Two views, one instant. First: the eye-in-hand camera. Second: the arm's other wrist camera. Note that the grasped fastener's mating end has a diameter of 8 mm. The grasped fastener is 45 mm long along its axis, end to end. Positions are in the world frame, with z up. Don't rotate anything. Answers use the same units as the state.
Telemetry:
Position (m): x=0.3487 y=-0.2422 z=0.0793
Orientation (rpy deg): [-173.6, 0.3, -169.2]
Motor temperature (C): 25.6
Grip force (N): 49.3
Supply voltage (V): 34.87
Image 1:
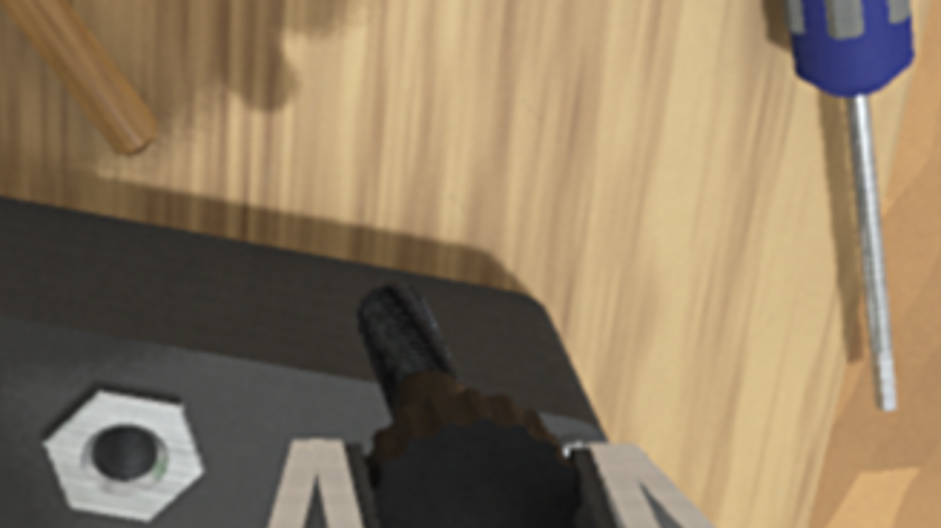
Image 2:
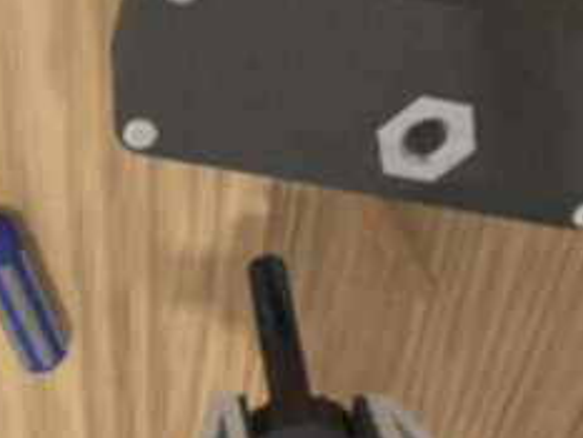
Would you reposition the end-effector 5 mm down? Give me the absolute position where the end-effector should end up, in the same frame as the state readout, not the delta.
x=0.3487 y=-0.2422 z=0.0743
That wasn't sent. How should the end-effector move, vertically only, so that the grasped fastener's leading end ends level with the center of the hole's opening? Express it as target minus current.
x=0.0000 y=0.0000 z=-0.0073
